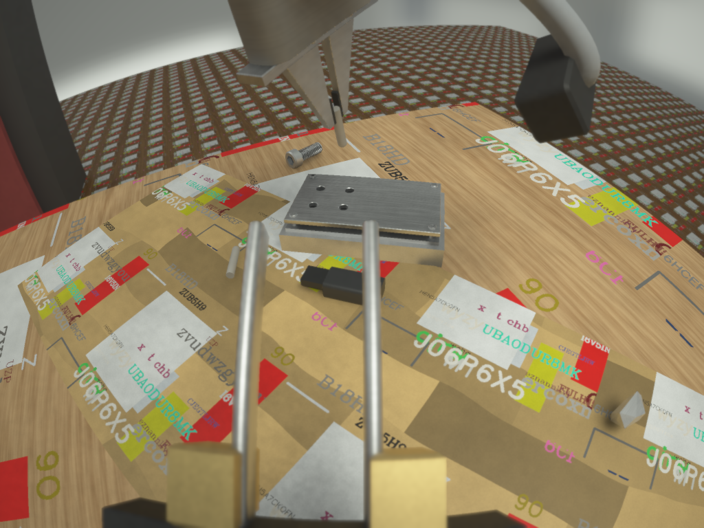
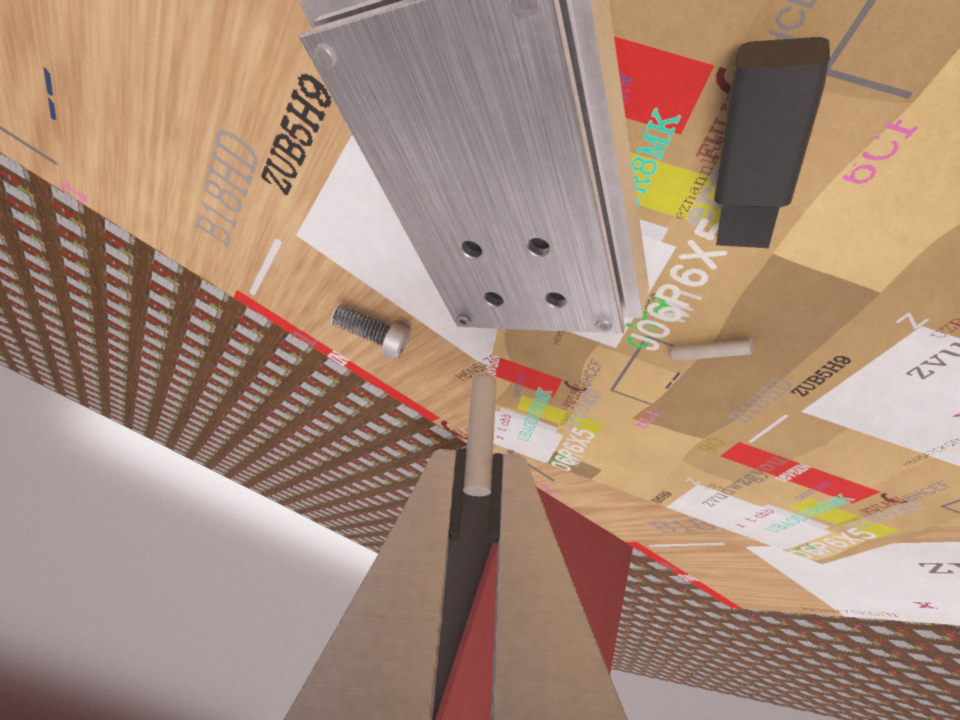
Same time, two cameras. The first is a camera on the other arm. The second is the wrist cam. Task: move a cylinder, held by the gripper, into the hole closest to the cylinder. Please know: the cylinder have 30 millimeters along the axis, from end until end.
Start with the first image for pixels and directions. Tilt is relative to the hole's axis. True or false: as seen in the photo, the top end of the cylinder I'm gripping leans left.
True

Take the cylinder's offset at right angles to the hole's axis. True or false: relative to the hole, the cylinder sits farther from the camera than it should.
False

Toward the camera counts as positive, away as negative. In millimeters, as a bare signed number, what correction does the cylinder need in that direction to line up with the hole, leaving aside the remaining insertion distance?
-1

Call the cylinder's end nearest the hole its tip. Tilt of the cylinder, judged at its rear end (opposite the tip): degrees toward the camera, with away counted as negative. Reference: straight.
14°

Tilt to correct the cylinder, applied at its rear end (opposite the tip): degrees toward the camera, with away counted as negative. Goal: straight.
-14°
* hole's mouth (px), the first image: (343, 207)
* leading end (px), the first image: (342, 146)
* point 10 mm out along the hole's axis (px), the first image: (342, 195)
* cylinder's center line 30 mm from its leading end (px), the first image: (334, 109)
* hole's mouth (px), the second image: (538, 247)
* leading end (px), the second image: (485, 374)
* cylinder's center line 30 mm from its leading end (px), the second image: (477, 490)
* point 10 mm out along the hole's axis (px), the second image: (529, 270)
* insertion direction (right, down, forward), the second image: [0.33, -0.79, 0.53]
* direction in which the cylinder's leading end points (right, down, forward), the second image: [0.06, -0.81, 0.58]
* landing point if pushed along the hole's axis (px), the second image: (538, 242)
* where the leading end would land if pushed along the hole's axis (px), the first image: (346, 207)

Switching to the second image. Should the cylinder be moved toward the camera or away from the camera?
away from the camera

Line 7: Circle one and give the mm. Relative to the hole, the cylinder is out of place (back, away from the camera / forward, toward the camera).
Forward, toward the camera, 2 mm

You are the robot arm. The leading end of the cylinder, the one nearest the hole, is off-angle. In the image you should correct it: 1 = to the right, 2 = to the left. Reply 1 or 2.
1

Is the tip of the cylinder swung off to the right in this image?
No.
